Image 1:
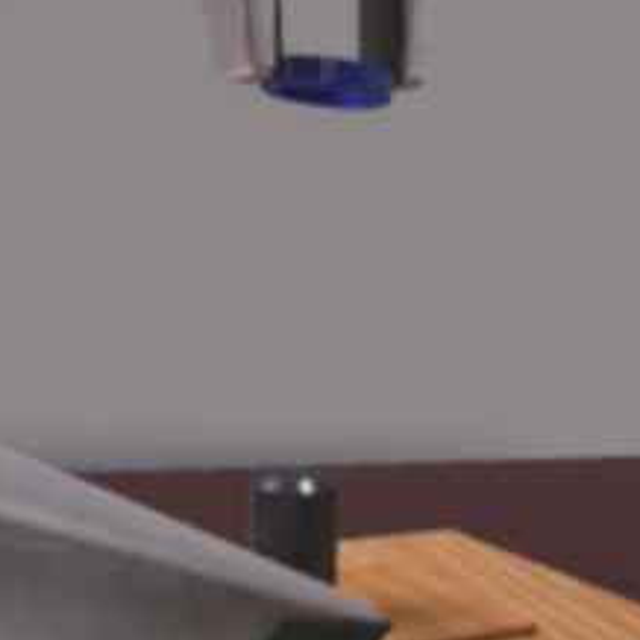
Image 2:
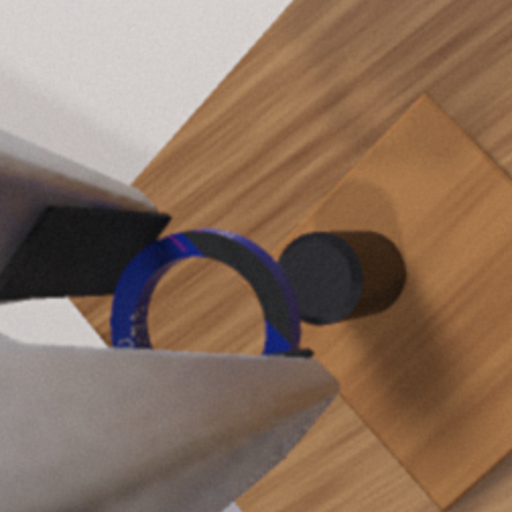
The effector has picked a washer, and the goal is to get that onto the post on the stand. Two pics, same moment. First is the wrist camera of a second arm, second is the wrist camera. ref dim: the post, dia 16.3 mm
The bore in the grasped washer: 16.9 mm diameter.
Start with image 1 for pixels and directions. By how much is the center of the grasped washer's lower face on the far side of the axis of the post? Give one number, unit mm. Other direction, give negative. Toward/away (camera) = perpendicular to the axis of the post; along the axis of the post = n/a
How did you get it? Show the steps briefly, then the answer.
Image 1: leading end at x=326, y=96, post at x=293, y=475
Image 2: leading end at x=210, y=324, post at x=314, y=279
Let g be the gap along the axis, d the offset away from image 1's camera, and s the offset to the right in image 1
s ≈ 6.0 mm
In image 1 it looks 65.7 mm out along the axis: 0.98 g + 0.18 d = 65.7
In image 2 it looks 13.0 mm out along the axis: 0.36 g - 0.91 d - 0.19 s = 13.0
Solving: g = 65.2 mm, d = 10.2 mm
Final answer: 10.2
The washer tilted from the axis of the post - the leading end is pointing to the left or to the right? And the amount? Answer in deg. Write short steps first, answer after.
Leading end at x=326, y=96
10 mm back along its center line: x=329, y=33
If it were straight, that would be at x=326, y=32
The difference has a component of 3.6 px to the right
At about 5.85 px/mm, that's 3.6 / 5.85 = 0.6 mm
Its rear end leans asin(0.6 / 10) = 3° that way, so its leading end points to the left
Final answer: 3 deg left
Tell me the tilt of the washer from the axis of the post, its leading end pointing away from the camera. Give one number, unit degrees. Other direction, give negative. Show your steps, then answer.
If it were straight, the washer would be seen about 97° from end-on
It's seen about 100° from end-on
Its rear end leans 100 - 97 = 3° further from the camera, so its leading end points nearer to the camera
Final answer: -3
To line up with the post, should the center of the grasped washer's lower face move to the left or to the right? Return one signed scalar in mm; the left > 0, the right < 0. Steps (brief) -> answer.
Leading end at x=326, y=96, post at x=293, y=475
Gap along the axis ≈ 64.9 mm
Pushed straight on, it lands at x=325, y=466
Its miss has a component of 31.8 px to the right
Scale that way ≈ 5.31 px/mm
Offset = 31.8 / 5.31 = 6.0 mm
Final answer: 6.0
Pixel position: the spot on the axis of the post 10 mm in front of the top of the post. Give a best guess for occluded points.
x=293, y=420
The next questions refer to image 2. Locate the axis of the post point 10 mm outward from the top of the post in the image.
x=293, y=281
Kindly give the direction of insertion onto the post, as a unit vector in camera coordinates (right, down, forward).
[0.43, -0.02, 0.90]
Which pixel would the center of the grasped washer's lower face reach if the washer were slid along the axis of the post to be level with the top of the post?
x=378, y=294
